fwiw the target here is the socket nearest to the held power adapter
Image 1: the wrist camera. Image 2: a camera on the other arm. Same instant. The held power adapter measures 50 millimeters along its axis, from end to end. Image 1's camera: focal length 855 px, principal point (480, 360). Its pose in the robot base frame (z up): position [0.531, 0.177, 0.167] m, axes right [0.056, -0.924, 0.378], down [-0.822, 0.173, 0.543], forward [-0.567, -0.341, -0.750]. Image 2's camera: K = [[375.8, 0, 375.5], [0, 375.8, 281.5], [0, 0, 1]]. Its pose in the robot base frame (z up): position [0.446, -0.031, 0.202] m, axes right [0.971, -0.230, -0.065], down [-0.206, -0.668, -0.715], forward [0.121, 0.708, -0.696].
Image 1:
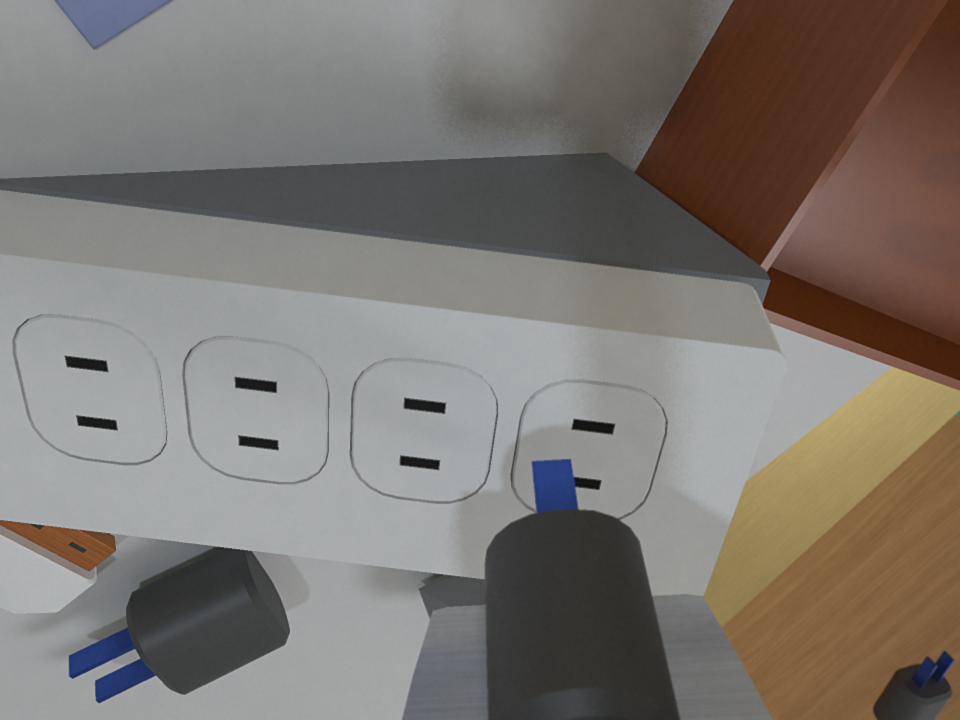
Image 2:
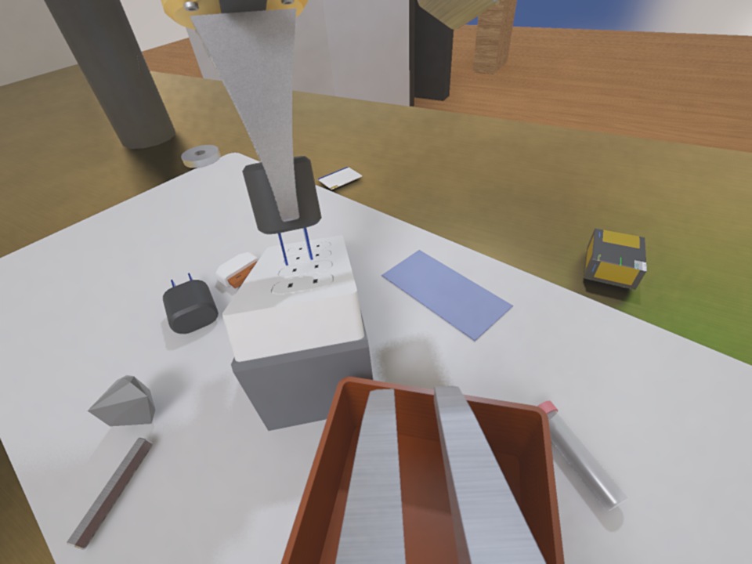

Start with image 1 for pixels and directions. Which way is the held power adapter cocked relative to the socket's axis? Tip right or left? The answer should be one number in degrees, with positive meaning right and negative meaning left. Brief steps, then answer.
Tip at (551, 490)
30 mm back along its center line: (570, 643)
If it were straight, that would be at (553, 639)
The difference has a component of 16.6 px right
At about 7.4 px/mm, that's 16.6 / 7.4 = 2.2 mm
Its back end leans asin(2.2 / 30) = 4° that way, so its tip points left
Answer: -4

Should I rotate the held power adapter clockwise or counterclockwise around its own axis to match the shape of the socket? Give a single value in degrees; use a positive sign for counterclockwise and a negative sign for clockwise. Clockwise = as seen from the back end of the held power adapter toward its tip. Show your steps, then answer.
Across its tip, its midline runs from (532, 492) to (571, 489)
Matched to the socket, that would run from (532, 489) to (570, 492)
So it's rolled about 10° counterclockwise
Answer: -10

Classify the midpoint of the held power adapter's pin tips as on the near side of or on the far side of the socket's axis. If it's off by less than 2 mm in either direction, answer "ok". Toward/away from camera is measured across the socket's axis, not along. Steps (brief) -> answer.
Image 1: tip at (551, 490), socket at (586, 455)
Image 2: tip at (299, 261), socket at (302, 283)
Let g be the gap along the axis, d the offset away from image 1's camera, and s the offset to the right in image 1
s ≈ -6.1 mm
In image 1 it looks 5.5 mm out along the axis: 0.63 g + 0.77 d + 0.02 s = 5.5
In image 2 it looks 11.4 mm out along the axis: 0.96 g - 0.02 d - 0.28 s = 11.4
Solving: g = 10.1 mm, d = -0.9 mm
Answer: ok

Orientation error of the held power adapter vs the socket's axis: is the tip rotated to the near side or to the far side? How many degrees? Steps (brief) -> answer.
If it were straight, the held power adapter would be seen about 42° from end-on
It's seen about 43° from end-on
Its back end leans 43 - 42 = 1° to the far side, so its tip points to the near side
Answer: 1 degree to the near side
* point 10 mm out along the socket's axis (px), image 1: (589, 494)
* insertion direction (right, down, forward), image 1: [0.06, -0.54, 0.84]
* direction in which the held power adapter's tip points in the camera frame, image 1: [-0.01, -0.56, 0.83]
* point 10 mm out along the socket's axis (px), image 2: (299, 264)
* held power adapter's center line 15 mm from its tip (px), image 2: (292, 233)
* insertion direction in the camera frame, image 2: [0.14, 0.94, 0.31]
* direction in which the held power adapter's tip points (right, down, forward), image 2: [0.14, 0.91, 0.39]
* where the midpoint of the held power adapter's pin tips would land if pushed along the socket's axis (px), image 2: (302, 279)
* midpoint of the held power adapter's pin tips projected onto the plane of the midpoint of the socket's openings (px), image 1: (551, 452)
